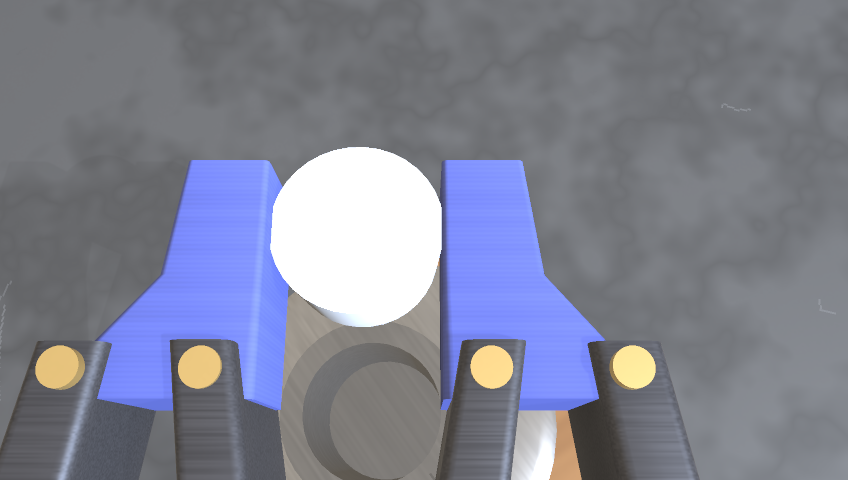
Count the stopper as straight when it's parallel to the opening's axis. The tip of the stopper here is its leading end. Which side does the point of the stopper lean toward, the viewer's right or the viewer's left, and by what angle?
The viewer's left, 2.4°
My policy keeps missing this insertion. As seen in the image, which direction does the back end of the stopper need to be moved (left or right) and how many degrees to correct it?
Left, 2.4 degrees
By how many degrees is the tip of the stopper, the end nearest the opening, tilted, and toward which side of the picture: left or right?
2.4° to the left
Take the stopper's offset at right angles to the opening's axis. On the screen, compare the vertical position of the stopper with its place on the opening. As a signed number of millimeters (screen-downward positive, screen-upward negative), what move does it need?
+20 mm
